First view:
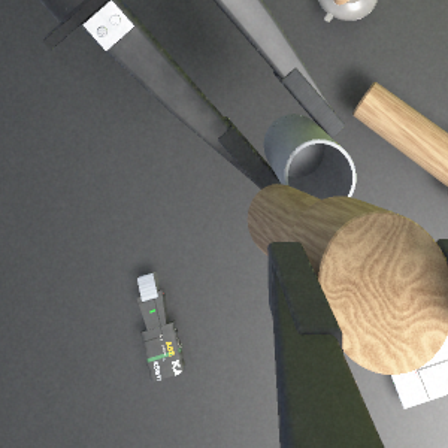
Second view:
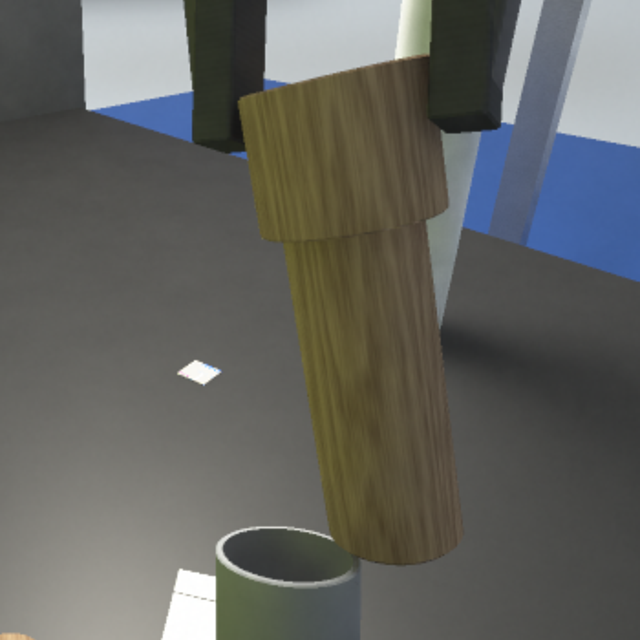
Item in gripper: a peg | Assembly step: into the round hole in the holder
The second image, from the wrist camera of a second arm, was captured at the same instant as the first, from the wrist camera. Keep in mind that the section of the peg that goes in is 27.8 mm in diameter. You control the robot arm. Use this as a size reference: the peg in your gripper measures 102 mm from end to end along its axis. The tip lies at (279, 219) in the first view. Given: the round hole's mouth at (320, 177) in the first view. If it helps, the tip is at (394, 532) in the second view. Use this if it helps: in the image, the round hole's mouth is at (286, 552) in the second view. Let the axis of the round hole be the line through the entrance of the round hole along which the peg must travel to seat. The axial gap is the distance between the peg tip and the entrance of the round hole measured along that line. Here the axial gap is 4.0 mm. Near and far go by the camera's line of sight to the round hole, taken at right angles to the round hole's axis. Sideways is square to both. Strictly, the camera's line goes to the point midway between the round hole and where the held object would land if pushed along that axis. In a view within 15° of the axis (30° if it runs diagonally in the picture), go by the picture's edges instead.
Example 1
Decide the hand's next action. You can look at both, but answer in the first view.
Swing the peg's tail end 4° left and 12° down in the image, pivoting on its tip. Shift the peg 19 mm right and 16 mm up in the image. Then guide it straight in.
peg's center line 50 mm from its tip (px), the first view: (319, 245)
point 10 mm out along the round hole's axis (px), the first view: (327, 185)
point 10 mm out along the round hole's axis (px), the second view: (286, 510)
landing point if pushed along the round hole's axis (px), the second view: (394, 549)
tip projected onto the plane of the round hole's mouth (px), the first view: (277, 215)
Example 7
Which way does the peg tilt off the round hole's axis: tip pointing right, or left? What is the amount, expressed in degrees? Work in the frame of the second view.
right, 8°
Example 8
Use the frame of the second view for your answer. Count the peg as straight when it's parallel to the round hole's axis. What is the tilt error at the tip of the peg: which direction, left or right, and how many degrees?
Right, 8°
